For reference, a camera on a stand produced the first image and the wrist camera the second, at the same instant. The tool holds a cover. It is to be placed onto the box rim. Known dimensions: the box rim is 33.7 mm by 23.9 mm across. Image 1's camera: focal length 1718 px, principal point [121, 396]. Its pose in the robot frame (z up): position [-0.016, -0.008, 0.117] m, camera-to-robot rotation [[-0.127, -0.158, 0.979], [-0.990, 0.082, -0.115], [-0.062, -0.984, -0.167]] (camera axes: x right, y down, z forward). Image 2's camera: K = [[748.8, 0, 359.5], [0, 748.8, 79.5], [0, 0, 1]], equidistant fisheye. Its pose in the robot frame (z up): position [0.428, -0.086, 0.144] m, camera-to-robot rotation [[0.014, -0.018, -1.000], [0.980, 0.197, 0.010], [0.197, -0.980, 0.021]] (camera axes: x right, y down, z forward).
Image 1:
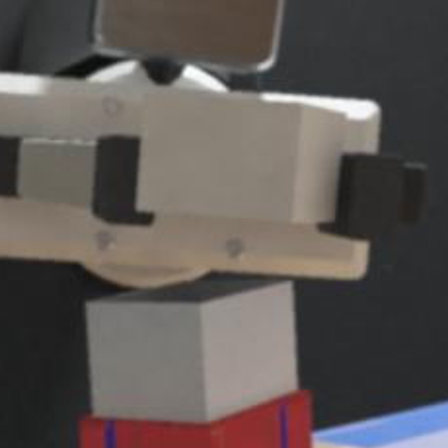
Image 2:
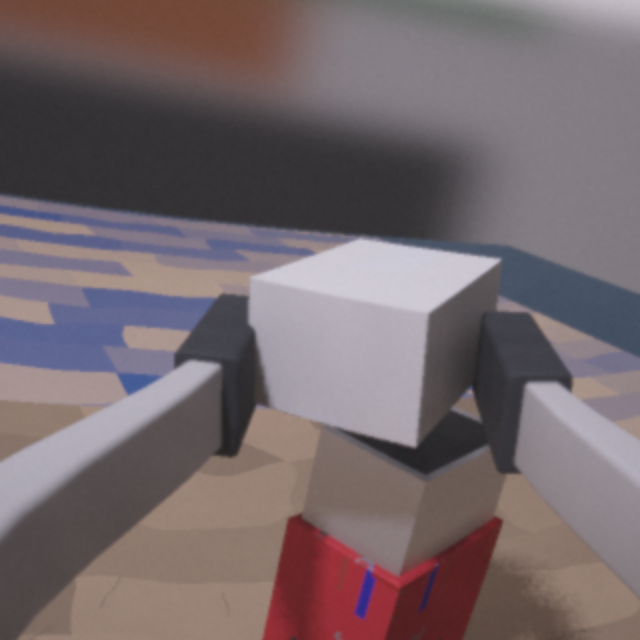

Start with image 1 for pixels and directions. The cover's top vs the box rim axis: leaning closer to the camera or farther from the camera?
Farther
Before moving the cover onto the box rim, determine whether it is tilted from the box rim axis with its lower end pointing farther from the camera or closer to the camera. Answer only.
Closer
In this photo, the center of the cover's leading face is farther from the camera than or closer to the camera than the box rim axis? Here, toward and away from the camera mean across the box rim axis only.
Farther
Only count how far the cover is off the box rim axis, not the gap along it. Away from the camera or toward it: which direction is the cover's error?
Away from the camera.
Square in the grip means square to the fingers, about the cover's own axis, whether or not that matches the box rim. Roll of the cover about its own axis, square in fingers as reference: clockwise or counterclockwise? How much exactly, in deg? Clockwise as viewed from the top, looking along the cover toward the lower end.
Clockwise, 24 degrees
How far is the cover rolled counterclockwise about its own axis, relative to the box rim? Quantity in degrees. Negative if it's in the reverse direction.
14
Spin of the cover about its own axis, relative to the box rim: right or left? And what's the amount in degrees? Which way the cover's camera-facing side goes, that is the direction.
Right, 14 degrees
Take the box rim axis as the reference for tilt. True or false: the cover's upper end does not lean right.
false
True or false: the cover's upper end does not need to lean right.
true
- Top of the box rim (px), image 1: [191, 291]
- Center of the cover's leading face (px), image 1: [241, 216]
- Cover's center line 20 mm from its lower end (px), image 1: [249, 109]
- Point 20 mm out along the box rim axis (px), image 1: [185, 181]
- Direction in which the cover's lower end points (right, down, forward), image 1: [-0.07, 0.99, 0.14]
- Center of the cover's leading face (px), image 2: [379, 385]
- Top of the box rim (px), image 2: [425, 432]
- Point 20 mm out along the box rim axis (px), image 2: [448, 337]
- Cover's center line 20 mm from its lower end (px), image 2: [387, 276]
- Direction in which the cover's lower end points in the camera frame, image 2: [-0.06, 1.00, -0.01]
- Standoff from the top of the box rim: 12.3 mm
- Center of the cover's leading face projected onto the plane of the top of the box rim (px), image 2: [365, 445]
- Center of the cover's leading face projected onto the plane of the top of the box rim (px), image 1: [244, 281]
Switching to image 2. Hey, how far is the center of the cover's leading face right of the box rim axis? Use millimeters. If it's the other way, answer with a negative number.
-10.2
